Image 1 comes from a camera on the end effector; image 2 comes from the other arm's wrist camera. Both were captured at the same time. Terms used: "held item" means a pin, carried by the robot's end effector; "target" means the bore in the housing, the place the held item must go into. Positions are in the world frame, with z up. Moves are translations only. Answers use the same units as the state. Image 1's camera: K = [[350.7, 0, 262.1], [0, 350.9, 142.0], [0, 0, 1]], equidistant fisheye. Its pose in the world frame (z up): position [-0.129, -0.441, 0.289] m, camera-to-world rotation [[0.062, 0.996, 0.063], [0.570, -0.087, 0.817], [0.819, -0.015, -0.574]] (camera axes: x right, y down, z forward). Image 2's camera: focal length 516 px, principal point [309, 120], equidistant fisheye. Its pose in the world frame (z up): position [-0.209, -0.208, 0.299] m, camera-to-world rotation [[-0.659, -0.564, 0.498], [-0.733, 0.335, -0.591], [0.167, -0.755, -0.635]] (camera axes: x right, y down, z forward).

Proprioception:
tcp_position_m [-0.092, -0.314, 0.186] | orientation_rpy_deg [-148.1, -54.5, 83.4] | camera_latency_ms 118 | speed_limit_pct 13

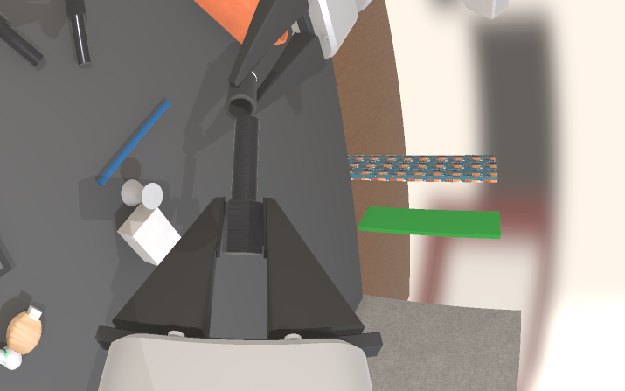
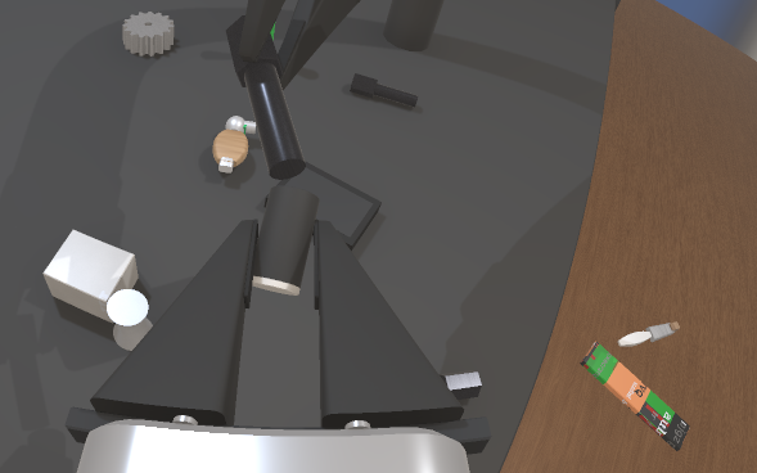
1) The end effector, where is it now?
[-0.092, -0.314, 0.186]
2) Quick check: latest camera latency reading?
118 ms
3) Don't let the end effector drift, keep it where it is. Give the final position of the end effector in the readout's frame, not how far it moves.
[-0.092, -0.314, 0.186]
